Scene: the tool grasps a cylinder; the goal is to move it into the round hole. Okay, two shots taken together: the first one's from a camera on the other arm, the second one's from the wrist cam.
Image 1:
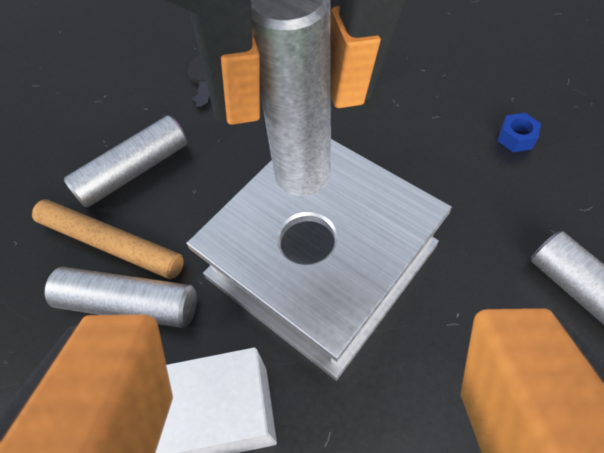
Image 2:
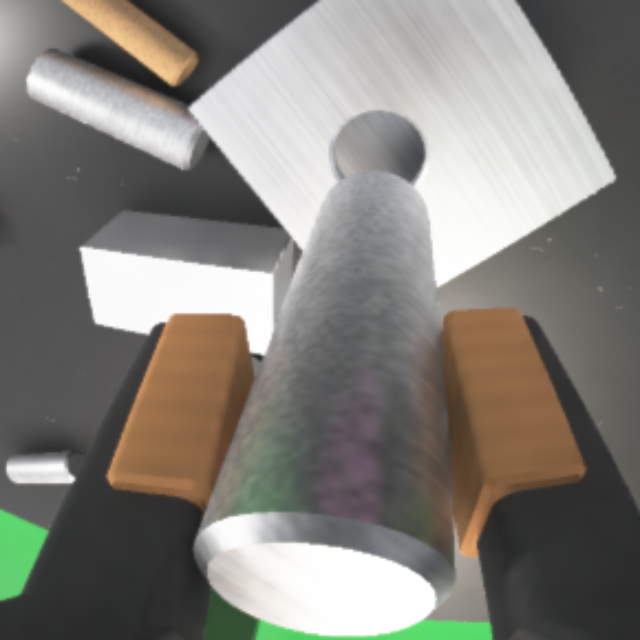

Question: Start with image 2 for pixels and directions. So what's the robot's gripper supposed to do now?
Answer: It's lined up and straight, so slide it straight in.

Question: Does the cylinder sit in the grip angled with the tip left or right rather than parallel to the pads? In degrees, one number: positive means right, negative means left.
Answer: +6.5
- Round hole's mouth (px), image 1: (307,237)
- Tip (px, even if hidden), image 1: (302,175)
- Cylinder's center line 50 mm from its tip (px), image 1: (290,30)
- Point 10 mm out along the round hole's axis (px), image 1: (305,223)
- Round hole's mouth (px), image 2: (379,157)
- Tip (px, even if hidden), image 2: (374,220)
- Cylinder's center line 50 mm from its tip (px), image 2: (333,506)
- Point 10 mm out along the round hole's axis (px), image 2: (376,171)
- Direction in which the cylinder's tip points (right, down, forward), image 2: [0.13, -0.41, 0.91]
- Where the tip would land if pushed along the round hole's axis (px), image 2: (382,152)
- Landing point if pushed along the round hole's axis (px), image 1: (308,234)
